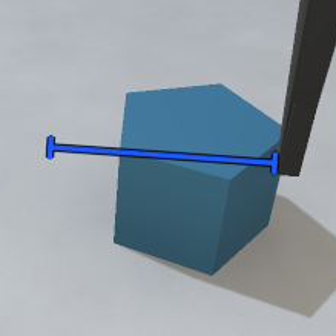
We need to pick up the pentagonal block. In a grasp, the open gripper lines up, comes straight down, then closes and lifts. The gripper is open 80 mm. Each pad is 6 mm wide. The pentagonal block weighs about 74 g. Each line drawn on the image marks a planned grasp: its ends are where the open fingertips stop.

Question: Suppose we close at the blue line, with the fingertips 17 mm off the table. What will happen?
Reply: It's held firmly, and lifts cleanly.
